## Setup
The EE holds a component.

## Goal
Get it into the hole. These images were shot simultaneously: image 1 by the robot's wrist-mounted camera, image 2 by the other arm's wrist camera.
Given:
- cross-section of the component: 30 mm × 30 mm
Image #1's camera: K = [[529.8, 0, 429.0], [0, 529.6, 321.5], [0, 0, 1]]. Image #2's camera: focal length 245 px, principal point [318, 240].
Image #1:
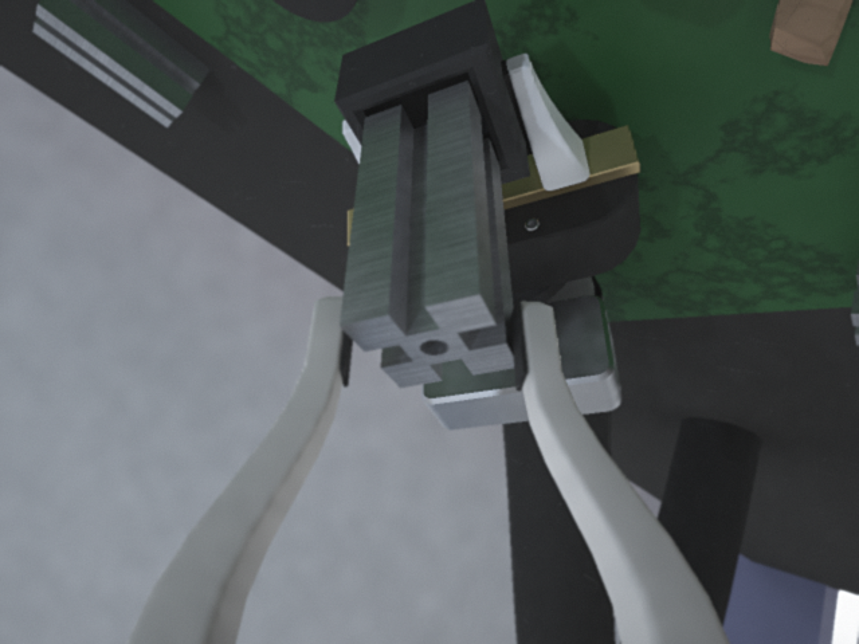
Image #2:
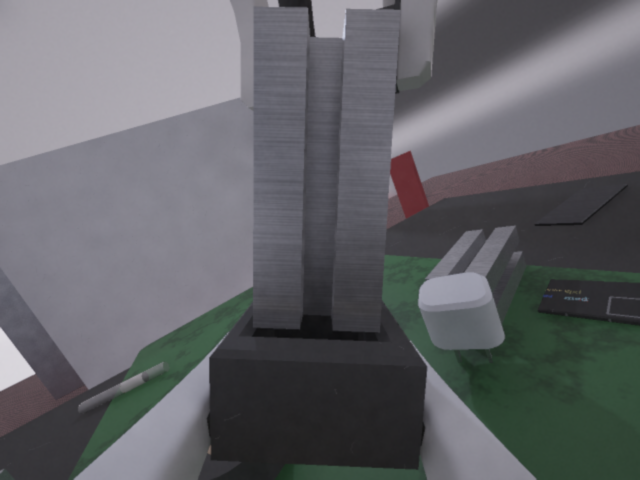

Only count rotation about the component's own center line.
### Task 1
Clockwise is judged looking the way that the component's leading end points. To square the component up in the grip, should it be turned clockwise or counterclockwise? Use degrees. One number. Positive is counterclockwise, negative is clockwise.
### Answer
-24
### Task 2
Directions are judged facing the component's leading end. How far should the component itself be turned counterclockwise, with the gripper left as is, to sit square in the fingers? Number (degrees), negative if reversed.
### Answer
24
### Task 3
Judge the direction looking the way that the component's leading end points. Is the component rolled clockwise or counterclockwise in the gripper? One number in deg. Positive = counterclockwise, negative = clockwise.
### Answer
24
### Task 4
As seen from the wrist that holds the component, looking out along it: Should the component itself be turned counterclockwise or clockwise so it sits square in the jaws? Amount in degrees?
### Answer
Clockwise, 24 degrees
